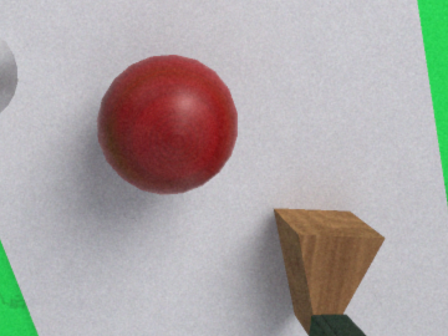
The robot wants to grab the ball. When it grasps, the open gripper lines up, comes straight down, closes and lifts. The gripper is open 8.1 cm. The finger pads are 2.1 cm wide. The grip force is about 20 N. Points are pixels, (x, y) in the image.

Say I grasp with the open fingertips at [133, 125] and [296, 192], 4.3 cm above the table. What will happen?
A finger hits the ball on the way in.
